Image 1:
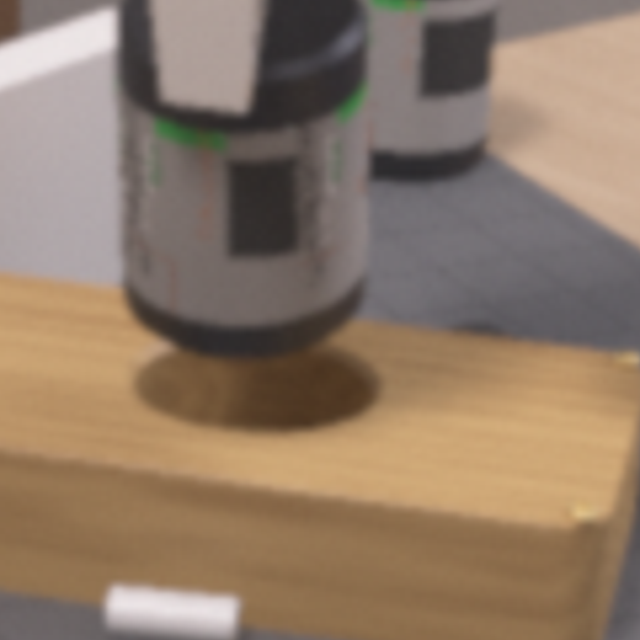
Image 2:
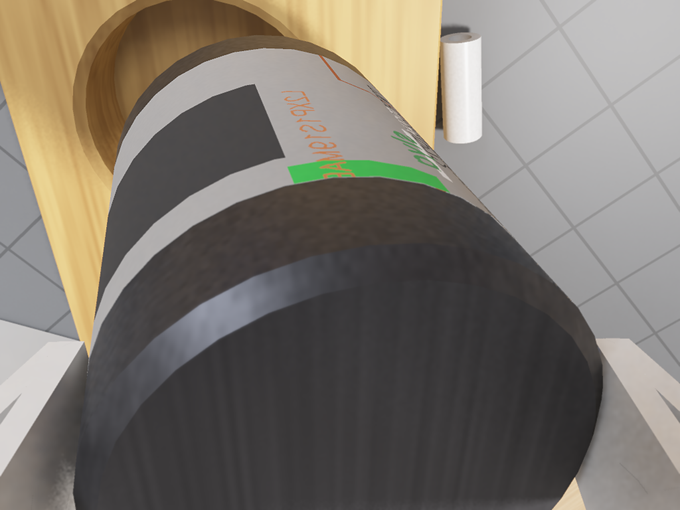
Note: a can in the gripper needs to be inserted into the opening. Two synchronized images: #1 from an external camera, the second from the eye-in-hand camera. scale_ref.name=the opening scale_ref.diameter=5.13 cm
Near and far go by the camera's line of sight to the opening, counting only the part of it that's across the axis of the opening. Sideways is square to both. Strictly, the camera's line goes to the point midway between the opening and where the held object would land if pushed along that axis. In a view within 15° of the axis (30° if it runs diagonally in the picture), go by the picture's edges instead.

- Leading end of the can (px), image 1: (244, 294)
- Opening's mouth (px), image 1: (253, 379)
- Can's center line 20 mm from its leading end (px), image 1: (243, 214)
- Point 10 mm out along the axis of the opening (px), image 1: (256, 336)
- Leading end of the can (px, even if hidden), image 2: (263, 175)
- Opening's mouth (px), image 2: (204, 127)
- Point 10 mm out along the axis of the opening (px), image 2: (196, 144)
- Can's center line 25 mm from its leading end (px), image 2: (286, 246)
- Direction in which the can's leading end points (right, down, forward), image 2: [-0.24, -0.52, 0.82]
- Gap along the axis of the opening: 25 mm
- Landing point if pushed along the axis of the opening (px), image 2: (274, 126)
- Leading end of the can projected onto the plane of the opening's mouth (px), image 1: (237, 406)
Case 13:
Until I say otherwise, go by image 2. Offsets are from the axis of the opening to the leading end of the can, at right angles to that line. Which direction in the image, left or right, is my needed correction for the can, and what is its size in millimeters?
Left, 14 mm
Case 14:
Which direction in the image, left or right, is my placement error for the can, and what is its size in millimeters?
Right, 14 mm
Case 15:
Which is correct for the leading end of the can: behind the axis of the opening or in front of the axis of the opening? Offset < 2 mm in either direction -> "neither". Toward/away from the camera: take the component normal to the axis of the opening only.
In front
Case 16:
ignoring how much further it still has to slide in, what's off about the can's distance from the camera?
it's too close
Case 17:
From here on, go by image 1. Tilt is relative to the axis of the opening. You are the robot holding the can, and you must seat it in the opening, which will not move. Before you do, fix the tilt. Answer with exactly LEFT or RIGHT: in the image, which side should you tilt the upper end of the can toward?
RIGHT
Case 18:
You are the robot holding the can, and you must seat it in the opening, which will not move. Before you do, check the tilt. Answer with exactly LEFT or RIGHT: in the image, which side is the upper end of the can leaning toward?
LEFT
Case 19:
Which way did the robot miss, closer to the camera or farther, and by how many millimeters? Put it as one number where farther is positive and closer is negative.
-15 mm
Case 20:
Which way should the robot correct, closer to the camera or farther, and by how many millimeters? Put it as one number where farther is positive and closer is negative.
+15 mm
